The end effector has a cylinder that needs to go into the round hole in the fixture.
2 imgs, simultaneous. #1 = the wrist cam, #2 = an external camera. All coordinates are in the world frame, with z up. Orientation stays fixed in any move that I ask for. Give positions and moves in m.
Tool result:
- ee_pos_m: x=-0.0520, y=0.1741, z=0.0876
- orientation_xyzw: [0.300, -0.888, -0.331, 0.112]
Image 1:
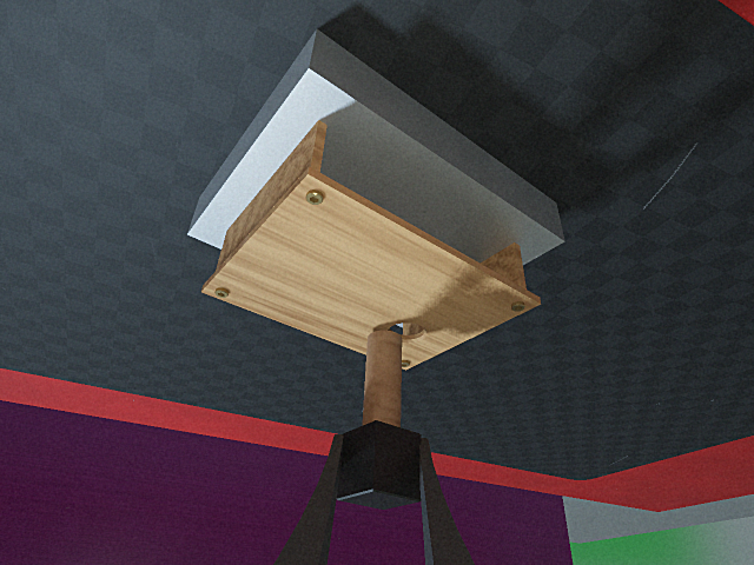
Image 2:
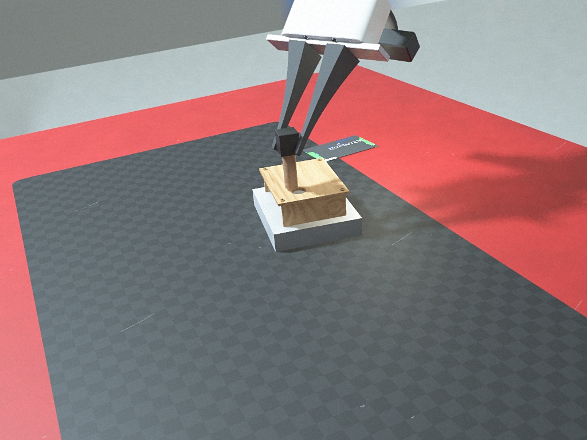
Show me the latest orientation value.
[0.300, -0.888, -0.331, 0.112]
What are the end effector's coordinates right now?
x=-0.0520, y=0.1741, z=0.0876
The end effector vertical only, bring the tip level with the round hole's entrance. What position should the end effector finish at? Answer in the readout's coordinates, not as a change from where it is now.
x=-0.0520, y=0.1741, z=0.0849
